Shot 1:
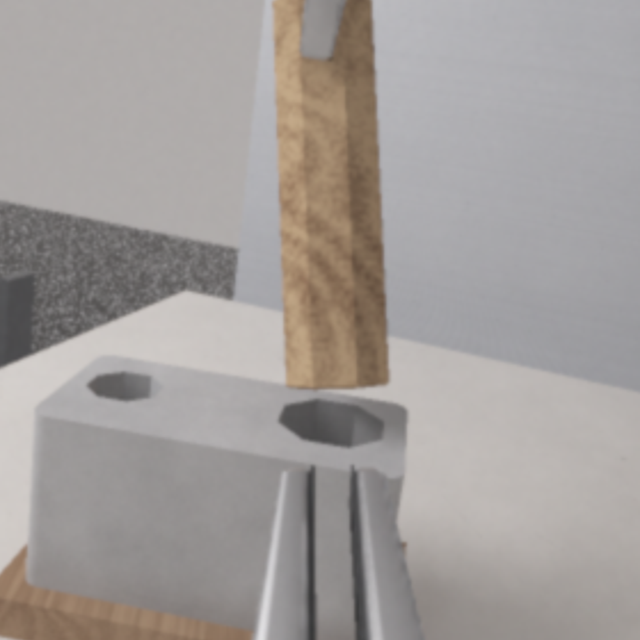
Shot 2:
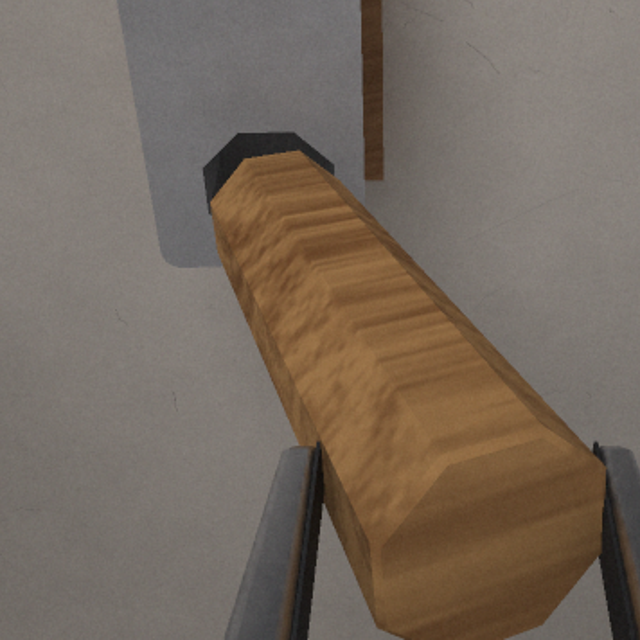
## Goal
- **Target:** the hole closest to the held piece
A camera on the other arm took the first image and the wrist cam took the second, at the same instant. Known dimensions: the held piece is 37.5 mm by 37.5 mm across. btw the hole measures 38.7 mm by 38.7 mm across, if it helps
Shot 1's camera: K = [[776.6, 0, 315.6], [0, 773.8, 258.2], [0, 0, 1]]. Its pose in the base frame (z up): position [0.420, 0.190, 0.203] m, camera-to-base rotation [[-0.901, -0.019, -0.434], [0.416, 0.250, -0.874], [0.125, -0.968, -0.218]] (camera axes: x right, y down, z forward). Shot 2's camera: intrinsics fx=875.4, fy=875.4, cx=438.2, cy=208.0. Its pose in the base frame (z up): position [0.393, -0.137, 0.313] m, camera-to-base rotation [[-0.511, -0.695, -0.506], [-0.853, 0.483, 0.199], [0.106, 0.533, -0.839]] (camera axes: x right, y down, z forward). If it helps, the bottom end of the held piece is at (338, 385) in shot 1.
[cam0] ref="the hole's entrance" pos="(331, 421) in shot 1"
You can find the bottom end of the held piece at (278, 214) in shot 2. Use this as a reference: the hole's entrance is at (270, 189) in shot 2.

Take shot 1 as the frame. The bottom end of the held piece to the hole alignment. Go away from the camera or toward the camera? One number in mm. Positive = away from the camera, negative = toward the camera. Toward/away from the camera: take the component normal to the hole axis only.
-2.9

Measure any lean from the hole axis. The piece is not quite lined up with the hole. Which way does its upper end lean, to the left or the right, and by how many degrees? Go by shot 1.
To the left, 10°

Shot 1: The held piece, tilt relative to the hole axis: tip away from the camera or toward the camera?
toward

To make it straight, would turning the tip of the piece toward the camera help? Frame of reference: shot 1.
No
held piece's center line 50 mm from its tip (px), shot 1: (333, 251)
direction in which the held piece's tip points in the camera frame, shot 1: [0.04, 1.00, -0.08]
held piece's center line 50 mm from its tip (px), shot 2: (323, 283)
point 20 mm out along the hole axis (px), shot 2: (266, 225)
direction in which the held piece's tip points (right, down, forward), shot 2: [-0.38, -0.33, 0.87]
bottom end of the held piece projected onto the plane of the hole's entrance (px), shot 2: (280, 190)
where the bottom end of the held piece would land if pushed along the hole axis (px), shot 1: (334, 418)
